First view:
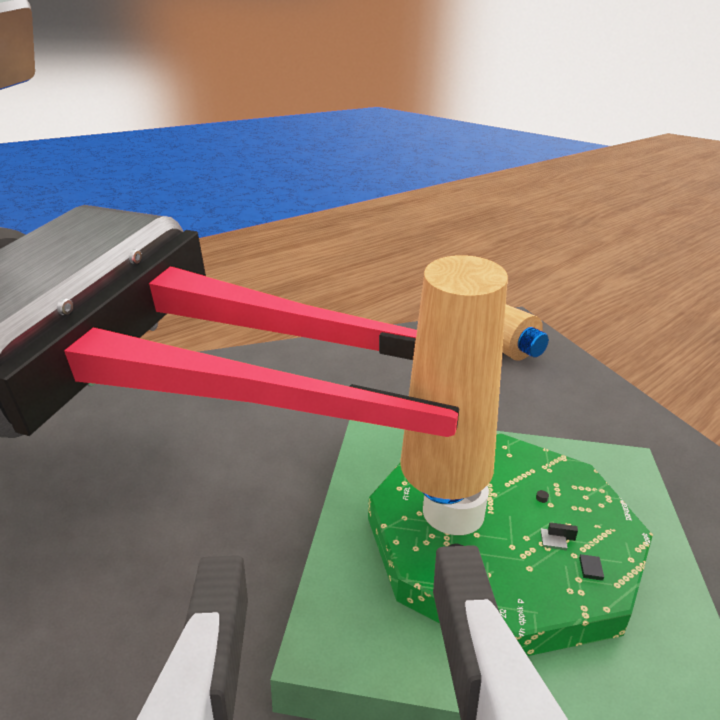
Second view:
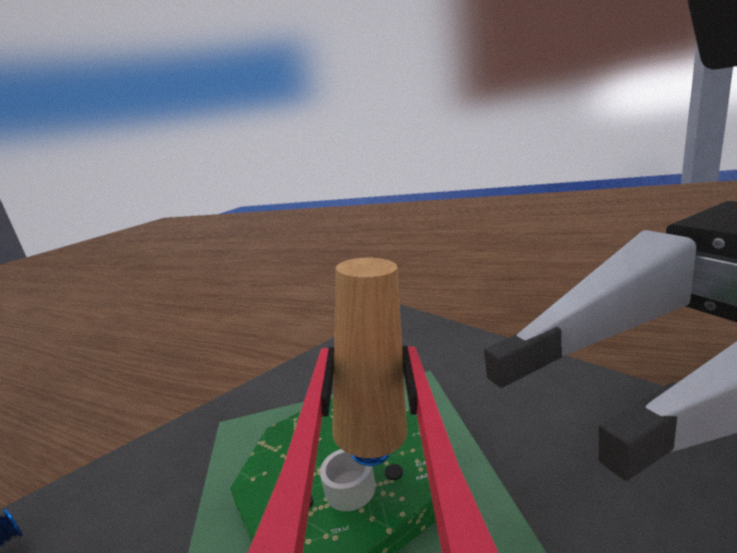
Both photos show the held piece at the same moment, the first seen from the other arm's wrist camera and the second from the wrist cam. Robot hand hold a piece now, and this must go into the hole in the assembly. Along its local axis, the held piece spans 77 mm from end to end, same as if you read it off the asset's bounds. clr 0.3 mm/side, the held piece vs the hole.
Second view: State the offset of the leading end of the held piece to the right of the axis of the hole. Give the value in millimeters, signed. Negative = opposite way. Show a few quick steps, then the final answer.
Tip at (370, 451), hole at (345, 467)
Gap along the axis ≈ 8.5 mm
Pushed straight in, it lands at (373, 468)
Its miss has a component of 26.7 px to the right
Scale that way ≈ 2.5 px/mm
Offset = 26.7 / 2.5 = 10.7 mm
=> 10.7

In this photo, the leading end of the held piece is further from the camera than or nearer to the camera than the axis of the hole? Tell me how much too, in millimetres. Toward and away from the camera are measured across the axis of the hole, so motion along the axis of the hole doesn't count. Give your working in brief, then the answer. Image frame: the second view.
The second view: tip at (370, 451), hole at (345, 467)
The first view: tip at (444, 486), hole at (456, 487)
Let g be the gap along the axis, d the offset away from the second view's camera, and s the offset to the right in the second view
s ≈ 10.7 mm
In the second view it looks 2.8 mm out along the axis: 0.72 g + 0.69 d - 0.03 s = 2.8
In the first view it looks -3.9 mm across the axis (right is positive): 1.0 d + 0.05 s = -3.9
Solving: g = 8.6 mm, d = -4.4 mm
=> 4.4 mm nearer

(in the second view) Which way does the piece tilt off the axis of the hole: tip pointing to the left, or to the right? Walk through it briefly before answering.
Tip at (370, 451)
50 mm back along its center line: (368, 338)
If it were straight, that would be at (349, 339)
The difference has a component of 18.5 px to the right
At about 2.85 px/mm, that's 18.5 / 2.85 = 6.5 mm
Its tail end leans asin(6.5 / 50) = 7° that way, so its tip points to the left
=> Left

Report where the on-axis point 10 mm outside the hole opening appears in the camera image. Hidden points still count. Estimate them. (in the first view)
(460, 463)

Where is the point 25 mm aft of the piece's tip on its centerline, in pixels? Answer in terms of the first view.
(450, 429)

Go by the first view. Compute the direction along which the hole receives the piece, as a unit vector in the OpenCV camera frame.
[-0.03, 0.87, 0.49]

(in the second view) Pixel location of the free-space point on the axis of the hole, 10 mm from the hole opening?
(341, 447)

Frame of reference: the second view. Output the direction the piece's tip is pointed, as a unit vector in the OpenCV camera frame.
[0.02, 0.94, 0.34]

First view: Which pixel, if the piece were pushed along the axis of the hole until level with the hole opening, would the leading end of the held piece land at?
(441, 506)
